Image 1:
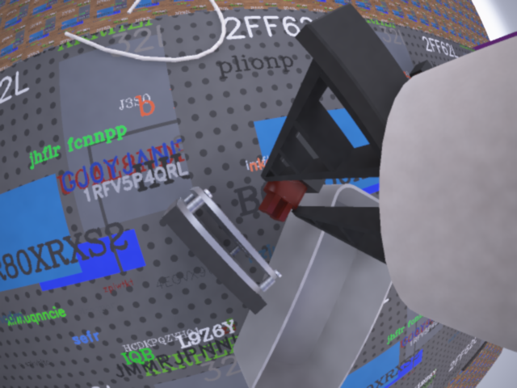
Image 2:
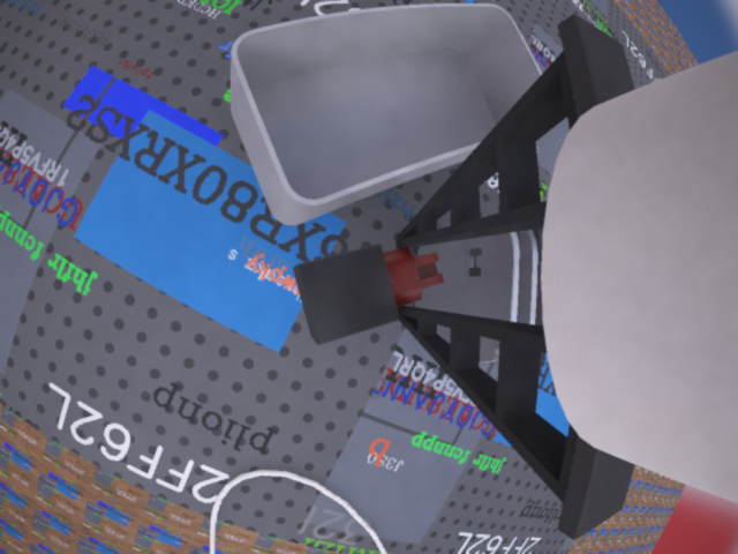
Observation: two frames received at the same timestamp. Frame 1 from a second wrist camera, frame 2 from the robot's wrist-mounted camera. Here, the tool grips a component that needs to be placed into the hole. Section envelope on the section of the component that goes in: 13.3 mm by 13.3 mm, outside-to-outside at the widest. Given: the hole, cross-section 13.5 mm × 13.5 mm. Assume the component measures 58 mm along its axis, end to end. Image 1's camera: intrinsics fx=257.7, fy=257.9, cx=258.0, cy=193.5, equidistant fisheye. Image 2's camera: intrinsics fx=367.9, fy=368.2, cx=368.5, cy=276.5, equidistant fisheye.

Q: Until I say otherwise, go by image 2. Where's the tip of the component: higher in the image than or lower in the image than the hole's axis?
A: Lower
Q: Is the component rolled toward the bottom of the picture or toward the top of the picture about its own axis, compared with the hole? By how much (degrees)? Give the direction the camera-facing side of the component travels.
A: Up, 2.4°
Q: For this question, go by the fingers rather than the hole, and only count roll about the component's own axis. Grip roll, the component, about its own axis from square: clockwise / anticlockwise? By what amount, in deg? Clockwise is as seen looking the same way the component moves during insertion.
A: Anticlockwise, 2.1°
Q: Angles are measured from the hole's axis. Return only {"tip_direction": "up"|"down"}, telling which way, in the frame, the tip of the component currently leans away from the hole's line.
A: {"tip_direction": "up"}
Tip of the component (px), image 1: (270, 215)
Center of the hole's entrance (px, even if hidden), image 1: (246, 245)
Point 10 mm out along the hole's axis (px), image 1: (259, 233)
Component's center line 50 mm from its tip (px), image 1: (308, 148)
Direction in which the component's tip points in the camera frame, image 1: [-0.50, 0.84, -0.19]
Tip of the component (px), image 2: (433, 267)
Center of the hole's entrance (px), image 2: (472, 261)
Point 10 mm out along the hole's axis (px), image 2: (455, 260)
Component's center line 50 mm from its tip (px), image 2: (324, 298)
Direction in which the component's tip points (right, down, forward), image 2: [0.92, -0.25, 0.29]
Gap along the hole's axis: 22.0 mm
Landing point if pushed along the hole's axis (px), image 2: (474, 270)
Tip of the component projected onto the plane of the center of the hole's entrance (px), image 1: (243, 240)
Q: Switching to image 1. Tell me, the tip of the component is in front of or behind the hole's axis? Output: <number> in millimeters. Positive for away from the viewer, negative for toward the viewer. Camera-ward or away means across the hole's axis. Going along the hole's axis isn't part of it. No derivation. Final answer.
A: -2.8
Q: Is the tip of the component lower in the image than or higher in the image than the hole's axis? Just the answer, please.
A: Higher
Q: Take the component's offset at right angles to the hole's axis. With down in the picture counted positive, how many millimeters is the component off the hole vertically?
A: -3.5 mm
